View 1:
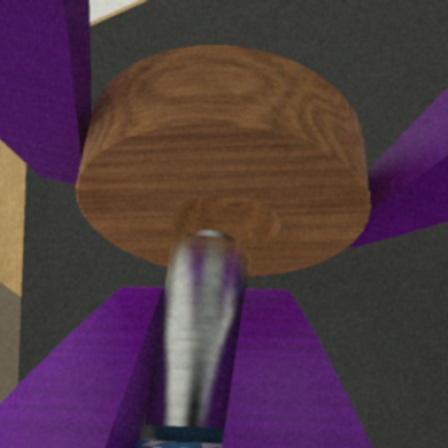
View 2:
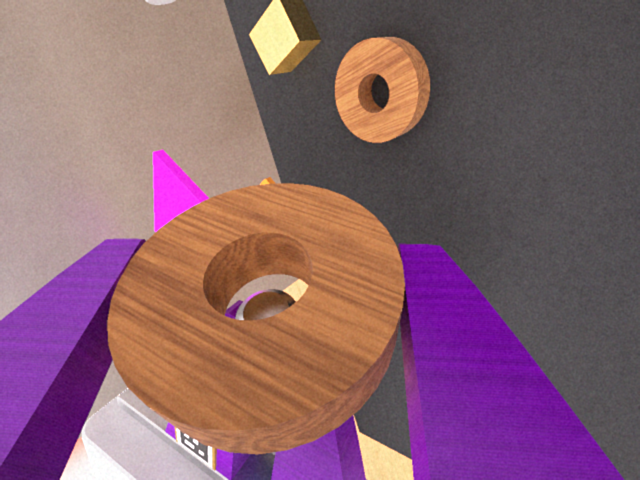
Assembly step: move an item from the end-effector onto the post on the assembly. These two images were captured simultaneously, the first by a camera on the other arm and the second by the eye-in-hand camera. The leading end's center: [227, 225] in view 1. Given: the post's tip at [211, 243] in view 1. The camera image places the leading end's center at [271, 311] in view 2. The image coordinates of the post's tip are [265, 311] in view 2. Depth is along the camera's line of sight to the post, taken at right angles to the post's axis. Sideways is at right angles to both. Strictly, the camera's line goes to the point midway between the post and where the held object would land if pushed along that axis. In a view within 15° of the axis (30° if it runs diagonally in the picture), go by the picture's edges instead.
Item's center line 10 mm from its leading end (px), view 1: [229, 177]
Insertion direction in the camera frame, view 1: [-0.04, 0.93, -0.37]
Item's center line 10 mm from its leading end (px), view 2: [261, 281]

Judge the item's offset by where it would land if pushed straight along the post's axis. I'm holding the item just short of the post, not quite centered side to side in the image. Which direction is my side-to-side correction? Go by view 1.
Leftward.
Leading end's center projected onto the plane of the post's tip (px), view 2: [273, 319]

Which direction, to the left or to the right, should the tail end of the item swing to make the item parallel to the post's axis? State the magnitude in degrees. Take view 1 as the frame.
2 deg right

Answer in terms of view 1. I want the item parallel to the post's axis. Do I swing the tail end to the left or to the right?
Right
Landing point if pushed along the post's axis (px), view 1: [225, 241]

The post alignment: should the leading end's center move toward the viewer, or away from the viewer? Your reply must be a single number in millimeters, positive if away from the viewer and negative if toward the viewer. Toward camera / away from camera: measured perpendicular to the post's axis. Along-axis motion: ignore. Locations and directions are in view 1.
+1.5

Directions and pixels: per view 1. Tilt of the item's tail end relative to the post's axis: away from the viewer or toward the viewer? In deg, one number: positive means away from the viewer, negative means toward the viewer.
+1

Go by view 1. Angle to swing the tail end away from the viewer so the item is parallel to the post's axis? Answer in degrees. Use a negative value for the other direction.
-1
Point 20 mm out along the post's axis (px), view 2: [245, 249]
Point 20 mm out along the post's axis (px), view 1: [221, 150]

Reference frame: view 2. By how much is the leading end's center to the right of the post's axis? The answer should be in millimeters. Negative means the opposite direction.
+1.0

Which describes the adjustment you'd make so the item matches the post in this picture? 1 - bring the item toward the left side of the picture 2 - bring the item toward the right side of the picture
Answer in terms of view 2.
1
